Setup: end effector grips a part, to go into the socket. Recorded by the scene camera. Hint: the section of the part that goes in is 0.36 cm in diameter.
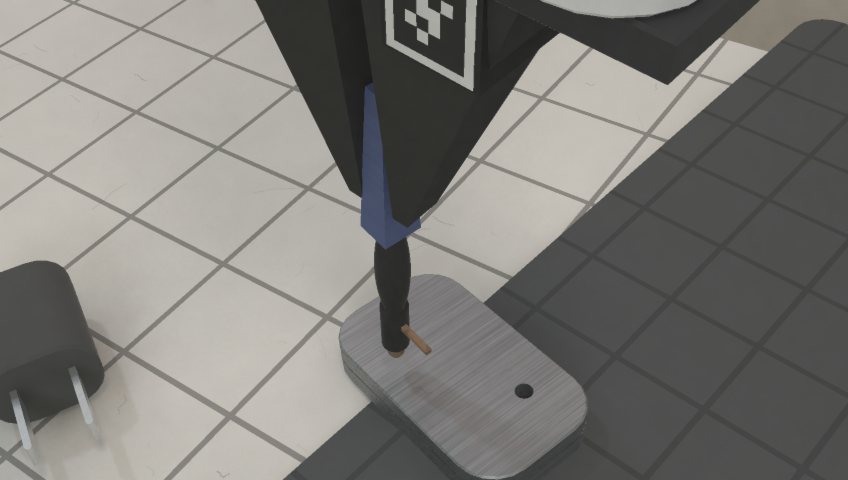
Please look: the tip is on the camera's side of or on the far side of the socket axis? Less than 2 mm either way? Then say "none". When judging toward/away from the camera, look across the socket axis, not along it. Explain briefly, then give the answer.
Tip at (396, 353), socket at (524, 391)
Gap along the axis ≈ 5.2 mm
Pushed straight in, it lands at (398, 368)
Its miss has a component of 28.3 px away from the camera
Scale that way ≈ 3.71 px/mm
Offset = 28.3 / 3.71 = 7.6 mm
=> Far side

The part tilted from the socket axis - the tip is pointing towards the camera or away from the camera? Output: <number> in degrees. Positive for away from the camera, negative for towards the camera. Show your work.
Tip at (396, 353)
30 mm back along its center line: (392, 263)
If it were straight, that would be at (384, 253)
The difference has a component of 9.2 px towards the camera
At about 3.68 px/mm, that's 9.2 / 3.68 = 2.5 mm
Its tail end leans asin(2.5 / 30) = 5° that way, so its tip points away from the camera
=> 5

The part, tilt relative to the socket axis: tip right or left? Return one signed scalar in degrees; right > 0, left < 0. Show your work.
Tip at (396, 353)
30 mm back along its center line: (392, 263)
If it were straight, that would be at (384, 253)
The difference has a component of 8.0 px right
At about 5.19 px/mm, that's 8.0 / 5.19 = 1.5 mm
Its tail end leans asin(1.5 / 30) = 3° that way, so its tip points left
=> -3
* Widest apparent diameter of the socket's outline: 19 px
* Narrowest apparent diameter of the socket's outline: 15 px
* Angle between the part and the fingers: 0 degrees
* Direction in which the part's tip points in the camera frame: [0.00, 0.66, 0.75]
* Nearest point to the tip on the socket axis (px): (524, 375)
